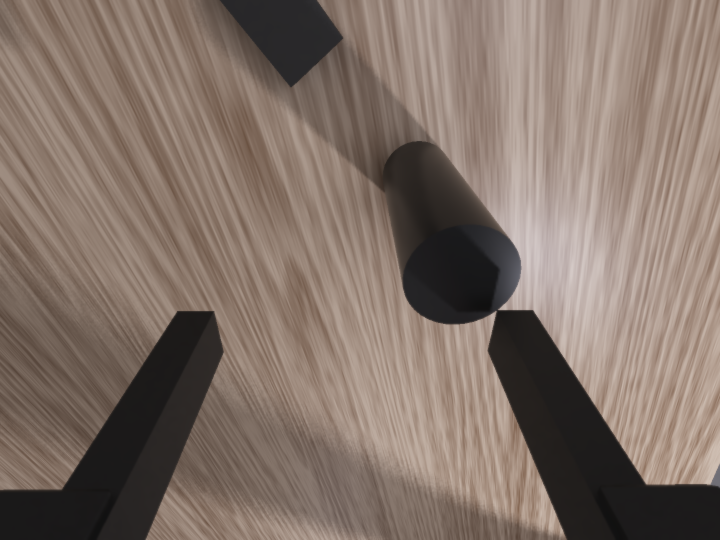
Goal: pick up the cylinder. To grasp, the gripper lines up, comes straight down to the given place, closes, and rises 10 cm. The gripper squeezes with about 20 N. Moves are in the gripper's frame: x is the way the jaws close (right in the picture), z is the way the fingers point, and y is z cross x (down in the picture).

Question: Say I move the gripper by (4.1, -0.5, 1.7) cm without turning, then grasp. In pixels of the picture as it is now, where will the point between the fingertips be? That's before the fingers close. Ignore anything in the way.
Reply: (479, 283)

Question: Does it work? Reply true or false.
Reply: true

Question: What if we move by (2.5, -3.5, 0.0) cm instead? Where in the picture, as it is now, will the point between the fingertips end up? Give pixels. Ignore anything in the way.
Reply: (451, 222)

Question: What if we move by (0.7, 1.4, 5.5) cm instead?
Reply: (370, 273)

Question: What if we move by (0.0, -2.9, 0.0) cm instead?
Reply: (355, 245)

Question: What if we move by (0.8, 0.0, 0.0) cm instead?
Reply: (382, 328)
